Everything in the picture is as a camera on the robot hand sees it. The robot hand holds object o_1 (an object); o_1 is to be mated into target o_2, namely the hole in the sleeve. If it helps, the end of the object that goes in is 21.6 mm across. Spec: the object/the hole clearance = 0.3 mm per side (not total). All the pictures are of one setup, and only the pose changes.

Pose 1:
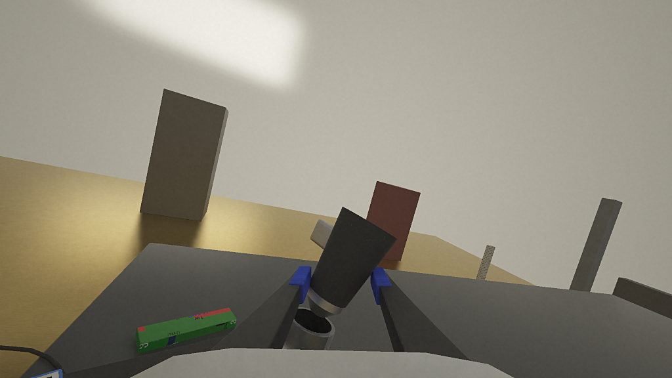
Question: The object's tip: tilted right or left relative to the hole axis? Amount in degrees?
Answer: 9.3° left
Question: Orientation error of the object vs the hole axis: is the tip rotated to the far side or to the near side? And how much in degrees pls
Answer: 1.4° to the near side
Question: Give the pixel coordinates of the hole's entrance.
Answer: (312, 320)
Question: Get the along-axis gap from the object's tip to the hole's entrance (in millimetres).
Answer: 4.5

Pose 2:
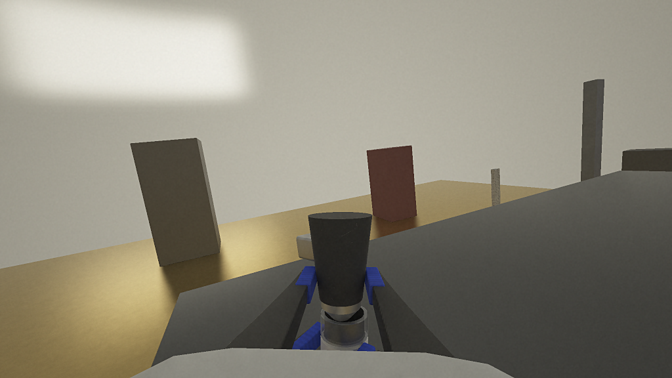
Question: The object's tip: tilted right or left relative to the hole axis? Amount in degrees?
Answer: 0.5° right
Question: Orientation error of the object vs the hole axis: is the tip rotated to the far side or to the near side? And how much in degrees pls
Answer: 0.7° to the far side
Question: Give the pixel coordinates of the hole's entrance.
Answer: (344, 311)
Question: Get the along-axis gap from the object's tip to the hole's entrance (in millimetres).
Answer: 0.2

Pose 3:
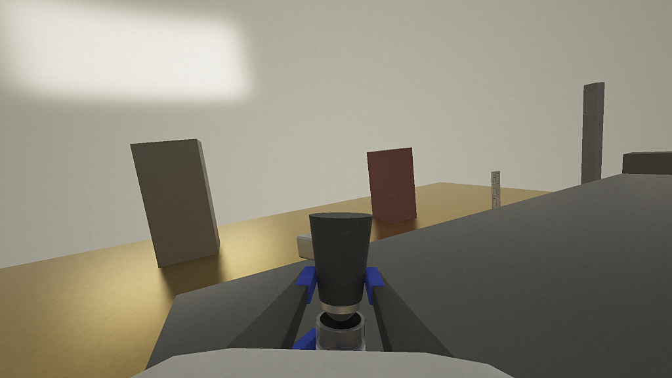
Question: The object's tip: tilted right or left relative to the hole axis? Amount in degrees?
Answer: 0.0°
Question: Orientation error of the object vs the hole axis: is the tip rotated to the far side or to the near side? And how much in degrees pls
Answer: 0.0°
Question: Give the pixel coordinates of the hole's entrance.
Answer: (340, 318)
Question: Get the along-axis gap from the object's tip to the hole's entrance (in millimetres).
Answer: 0.8

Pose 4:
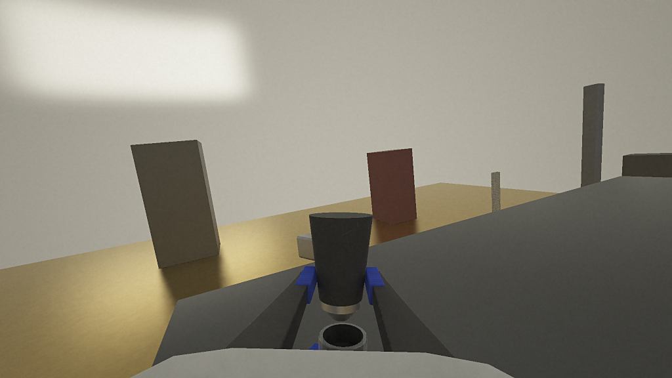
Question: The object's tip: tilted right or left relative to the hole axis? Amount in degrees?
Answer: 0.0°
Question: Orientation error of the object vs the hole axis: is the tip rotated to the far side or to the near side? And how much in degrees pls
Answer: 0.0°
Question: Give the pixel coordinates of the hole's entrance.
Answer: (342, 334)
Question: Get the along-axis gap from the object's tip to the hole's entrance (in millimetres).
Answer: 11.3

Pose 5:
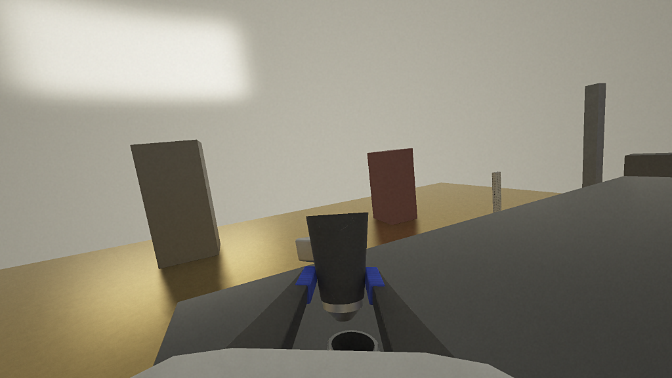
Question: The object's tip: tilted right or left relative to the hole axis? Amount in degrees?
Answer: 4.1° right
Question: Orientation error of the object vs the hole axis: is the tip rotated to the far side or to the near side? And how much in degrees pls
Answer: 4.9° to the near side
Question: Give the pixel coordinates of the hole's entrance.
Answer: (352, 343)
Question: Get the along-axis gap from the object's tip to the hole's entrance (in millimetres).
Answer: 11.7

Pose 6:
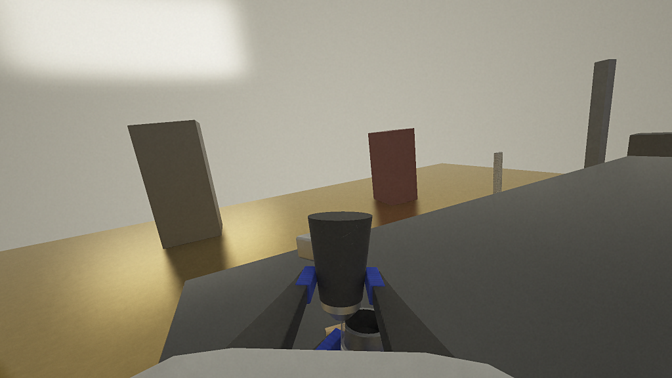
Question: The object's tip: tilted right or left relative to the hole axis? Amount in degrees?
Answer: 0.9° right
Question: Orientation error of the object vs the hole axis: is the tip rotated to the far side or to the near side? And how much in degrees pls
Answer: 1.5° to the near side
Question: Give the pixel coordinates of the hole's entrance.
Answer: (366, 320)
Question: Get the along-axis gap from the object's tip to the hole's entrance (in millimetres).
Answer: 0.3

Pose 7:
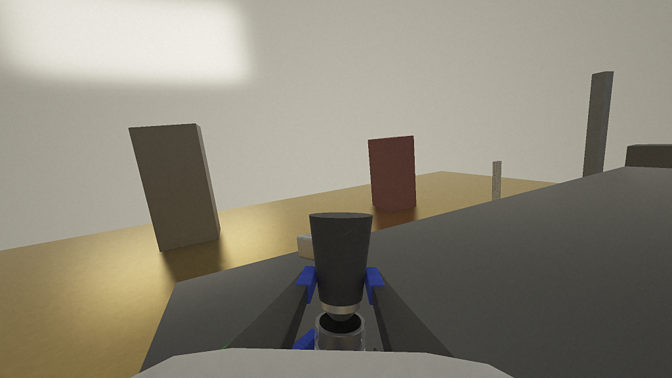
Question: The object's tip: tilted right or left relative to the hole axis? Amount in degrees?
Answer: 1.0° right
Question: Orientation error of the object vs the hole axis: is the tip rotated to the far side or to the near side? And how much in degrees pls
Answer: 2.9° to the near side
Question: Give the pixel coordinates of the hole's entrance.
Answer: (340, 320)
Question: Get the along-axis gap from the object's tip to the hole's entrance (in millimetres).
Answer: 0.4

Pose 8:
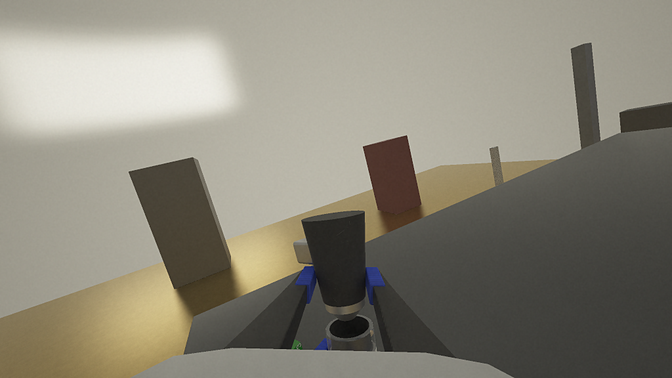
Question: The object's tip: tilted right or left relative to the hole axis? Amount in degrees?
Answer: 0.0°
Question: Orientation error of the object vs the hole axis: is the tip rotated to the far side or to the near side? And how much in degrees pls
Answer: 0.0°
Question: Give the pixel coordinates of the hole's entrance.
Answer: (349, 326)
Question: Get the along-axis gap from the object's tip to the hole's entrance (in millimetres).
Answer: 7.3
